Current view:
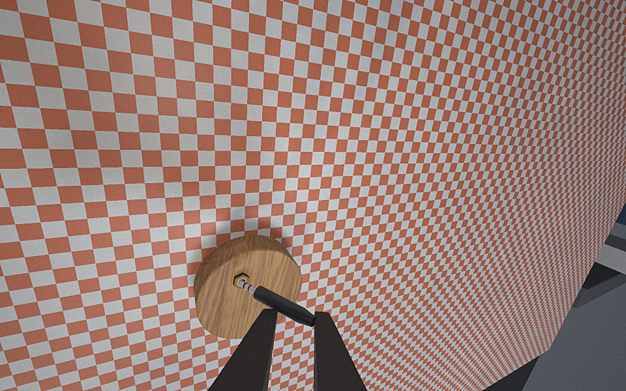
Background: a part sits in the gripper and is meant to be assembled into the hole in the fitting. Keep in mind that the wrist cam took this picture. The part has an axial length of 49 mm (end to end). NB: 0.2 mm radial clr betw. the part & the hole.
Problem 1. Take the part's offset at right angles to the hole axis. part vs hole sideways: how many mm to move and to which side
1.1 mm, right

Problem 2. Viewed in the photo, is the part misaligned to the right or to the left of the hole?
Left

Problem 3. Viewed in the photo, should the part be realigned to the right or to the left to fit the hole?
Right

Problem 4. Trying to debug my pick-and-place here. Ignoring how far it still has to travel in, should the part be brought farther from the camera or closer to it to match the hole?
Farther

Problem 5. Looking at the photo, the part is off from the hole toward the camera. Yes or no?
Yes

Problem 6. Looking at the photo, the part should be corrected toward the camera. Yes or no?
No

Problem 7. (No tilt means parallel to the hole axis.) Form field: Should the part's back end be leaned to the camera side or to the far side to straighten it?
The back end should be leaned 7° to the camera side.

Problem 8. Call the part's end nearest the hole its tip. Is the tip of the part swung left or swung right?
It's swung left.
